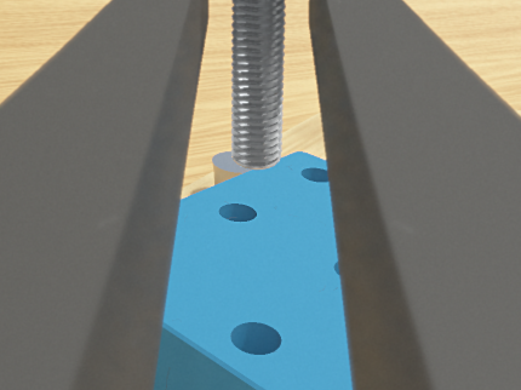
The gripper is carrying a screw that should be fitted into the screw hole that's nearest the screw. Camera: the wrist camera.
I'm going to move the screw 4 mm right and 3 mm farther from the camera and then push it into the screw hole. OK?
No. Tilt the screw's upper end 4 degrees right and 11 degrees farther from the camera, pivoting on its tip. Then make that move, and slide it straight in.
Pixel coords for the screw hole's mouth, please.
(256, 338)
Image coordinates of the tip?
(256, 156)
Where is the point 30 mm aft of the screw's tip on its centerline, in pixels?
(258, 15)
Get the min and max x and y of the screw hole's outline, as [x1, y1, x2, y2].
[230, 322, 281, 354]
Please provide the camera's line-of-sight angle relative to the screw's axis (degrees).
56 degrees
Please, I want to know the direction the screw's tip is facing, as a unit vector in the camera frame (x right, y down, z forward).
[-0.01, 0.92, 0.38]
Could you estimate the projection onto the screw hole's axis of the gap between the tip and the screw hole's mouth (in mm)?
42 mm
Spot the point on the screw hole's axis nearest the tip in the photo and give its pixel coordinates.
(275, 152)
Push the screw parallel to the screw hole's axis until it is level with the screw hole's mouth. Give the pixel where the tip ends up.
(238, 345)
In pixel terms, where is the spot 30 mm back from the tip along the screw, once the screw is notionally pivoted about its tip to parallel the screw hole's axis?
(270, 7)
